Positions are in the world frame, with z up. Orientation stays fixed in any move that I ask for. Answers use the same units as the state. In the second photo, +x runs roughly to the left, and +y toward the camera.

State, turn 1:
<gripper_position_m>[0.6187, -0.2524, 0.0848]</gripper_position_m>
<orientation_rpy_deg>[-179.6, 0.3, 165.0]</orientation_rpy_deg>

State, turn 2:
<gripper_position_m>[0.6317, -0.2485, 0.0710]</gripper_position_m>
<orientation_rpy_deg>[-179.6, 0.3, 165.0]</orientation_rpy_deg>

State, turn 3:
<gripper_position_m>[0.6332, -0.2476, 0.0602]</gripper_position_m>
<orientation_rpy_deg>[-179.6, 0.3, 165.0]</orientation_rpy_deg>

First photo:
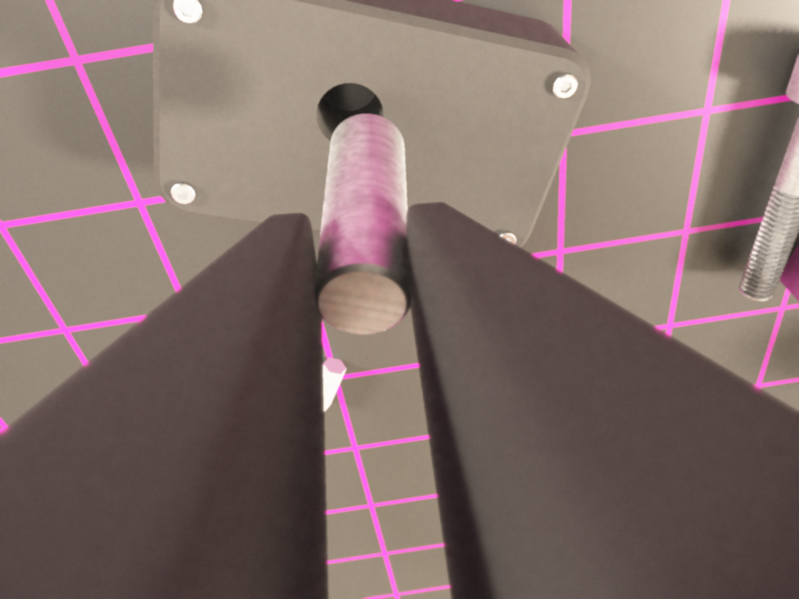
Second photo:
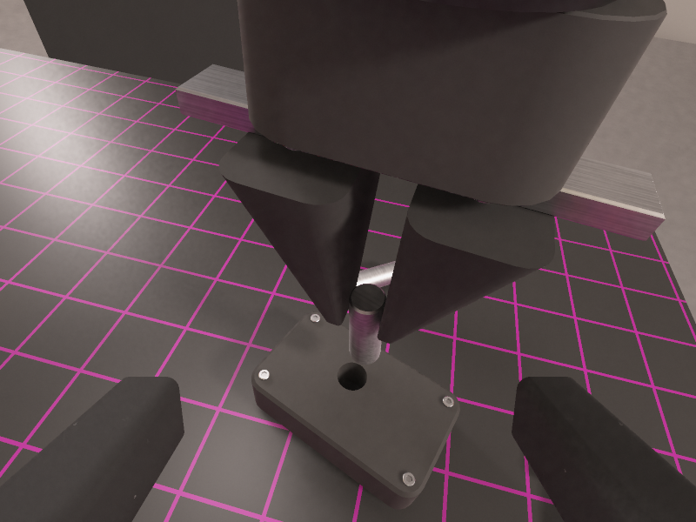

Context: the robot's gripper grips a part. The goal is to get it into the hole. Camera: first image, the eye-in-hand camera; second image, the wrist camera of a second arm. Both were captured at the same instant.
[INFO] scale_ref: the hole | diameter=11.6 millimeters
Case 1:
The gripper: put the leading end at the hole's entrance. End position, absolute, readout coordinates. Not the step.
[0.6361, -0.2460, 0.0433]
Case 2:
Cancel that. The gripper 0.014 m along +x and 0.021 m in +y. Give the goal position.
[0.6472, -0.2266, 0.0602]
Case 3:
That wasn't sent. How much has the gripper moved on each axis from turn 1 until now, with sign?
[0.0145, 0.0048, -0.0246]
